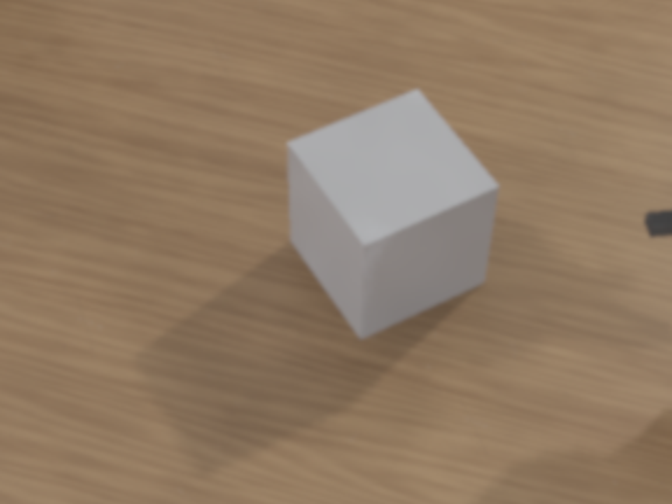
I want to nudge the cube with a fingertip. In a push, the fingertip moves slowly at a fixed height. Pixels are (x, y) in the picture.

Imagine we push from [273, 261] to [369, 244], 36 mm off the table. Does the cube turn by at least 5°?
Yes
